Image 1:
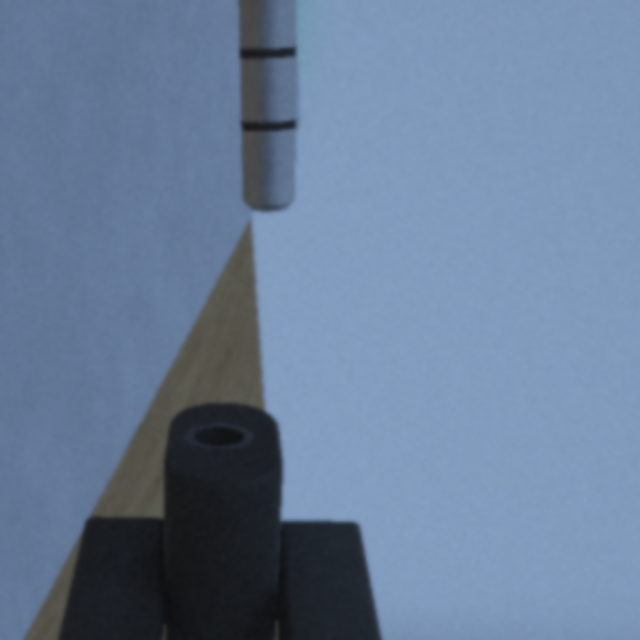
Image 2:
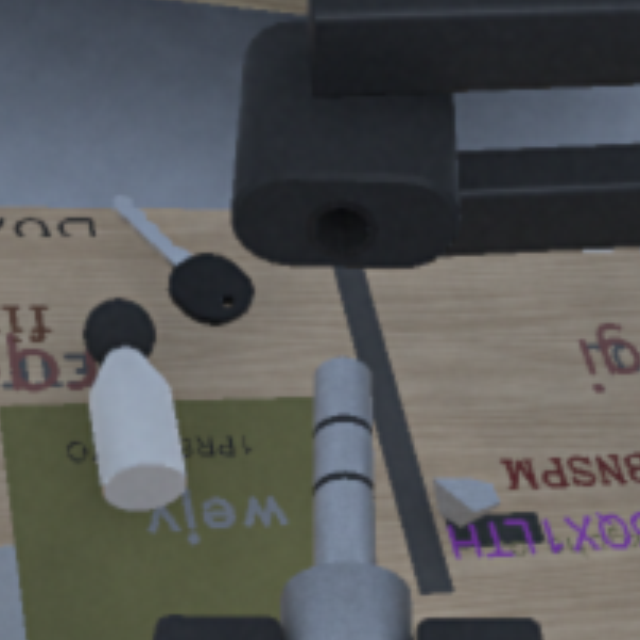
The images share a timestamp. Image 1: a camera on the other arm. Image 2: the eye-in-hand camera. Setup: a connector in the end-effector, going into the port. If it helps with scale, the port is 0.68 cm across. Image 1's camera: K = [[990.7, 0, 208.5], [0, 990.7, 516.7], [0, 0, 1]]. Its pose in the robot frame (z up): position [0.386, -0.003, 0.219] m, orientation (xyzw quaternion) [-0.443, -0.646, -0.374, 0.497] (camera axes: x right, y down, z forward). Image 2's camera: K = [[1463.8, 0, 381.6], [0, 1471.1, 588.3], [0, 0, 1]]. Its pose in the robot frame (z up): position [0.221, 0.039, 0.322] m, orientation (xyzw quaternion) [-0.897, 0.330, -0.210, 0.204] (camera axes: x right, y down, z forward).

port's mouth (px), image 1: (219, 436)
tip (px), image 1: (269, 208)
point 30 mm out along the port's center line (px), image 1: (222, 204)
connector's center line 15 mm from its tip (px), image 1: (268, 71)
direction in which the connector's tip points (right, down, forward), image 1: [0.04, 0.88, 0.47]
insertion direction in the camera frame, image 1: [-0.01, 0.89, 0.45]
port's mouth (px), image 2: (341, 229)
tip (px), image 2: (342, 370)
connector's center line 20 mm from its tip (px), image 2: (344, 516)
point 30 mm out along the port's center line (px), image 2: (339, 406)
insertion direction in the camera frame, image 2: [-0.01, -0.81, 0.58]
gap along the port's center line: 29.7 mm
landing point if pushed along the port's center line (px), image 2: (344, 194)
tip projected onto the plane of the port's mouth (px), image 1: (260, 438)

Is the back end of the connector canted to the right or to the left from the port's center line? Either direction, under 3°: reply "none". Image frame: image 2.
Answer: none

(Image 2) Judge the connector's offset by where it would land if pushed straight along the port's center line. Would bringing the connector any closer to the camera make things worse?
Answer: Yes

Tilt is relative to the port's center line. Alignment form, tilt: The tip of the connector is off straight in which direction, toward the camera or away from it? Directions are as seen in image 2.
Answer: The tip is off straight by 3° toward the camera.

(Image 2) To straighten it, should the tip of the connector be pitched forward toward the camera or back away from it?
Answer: The tip should be pitched back away from the camera.
